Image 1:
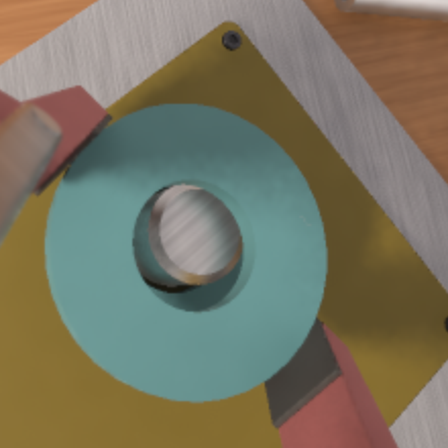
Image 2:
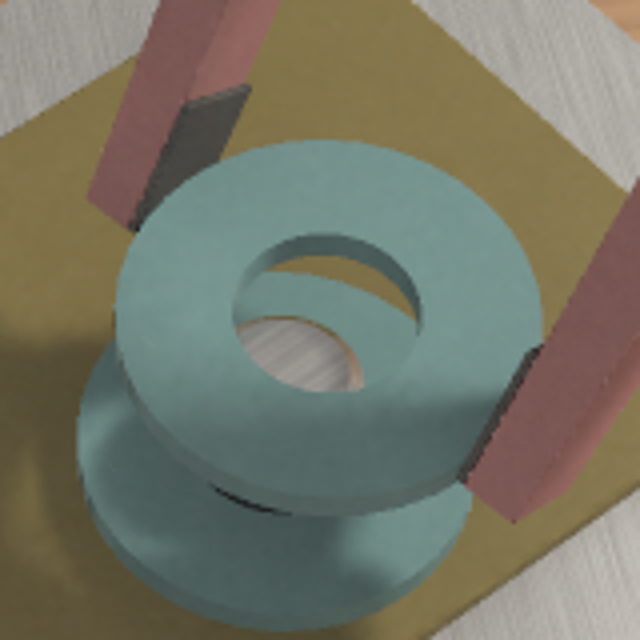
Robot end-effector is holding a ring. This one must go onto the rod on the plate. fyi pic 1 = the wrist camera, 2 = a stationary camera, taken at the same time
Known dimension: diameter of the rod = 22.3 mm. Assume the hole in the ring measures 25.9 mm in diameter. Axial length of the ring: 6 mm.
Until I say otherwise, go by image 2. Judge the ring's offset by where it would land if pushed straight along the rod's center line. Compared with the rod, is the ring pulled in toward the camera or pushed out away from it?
Pushed out
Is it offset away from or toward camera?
Away
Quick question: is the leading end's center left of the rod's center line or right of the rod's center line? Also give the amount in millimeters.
Right, 4.8 mm
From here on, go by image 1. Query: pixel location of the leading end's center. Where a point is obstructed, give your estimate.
(185, 247)
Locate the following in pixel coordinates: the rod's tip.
(200, 231)
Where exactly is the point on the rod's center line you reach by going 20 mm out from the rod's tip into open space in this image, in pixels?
(239, 221)
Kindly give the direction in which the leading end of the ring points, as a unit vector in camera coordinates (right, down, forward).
[-0.27, 0.25, 0.93]
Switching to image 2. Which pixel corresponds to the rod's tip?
(284, 373)
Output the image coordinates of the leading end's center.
(324, 333)
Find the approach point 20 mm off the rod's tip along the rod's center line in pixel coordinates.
(293, 294)
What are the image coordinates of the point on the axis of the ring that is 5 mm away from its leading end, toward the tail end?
(326, 314)
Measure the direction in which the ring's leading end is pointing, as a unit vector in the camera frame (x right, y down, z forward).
[0.10, 0.53, 0.84]
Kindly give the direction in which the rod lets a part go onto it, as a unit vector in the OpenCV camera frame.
[0.08, 0.55, 0.83]
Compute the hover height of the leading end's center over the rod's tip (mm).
4.9 mm
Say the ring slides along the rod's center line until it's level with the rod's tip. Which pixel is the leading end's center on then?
(321, 351)
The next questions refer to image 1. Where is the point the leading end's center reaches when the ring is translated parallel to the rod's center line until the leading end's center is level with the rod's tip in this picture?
(177, 248)
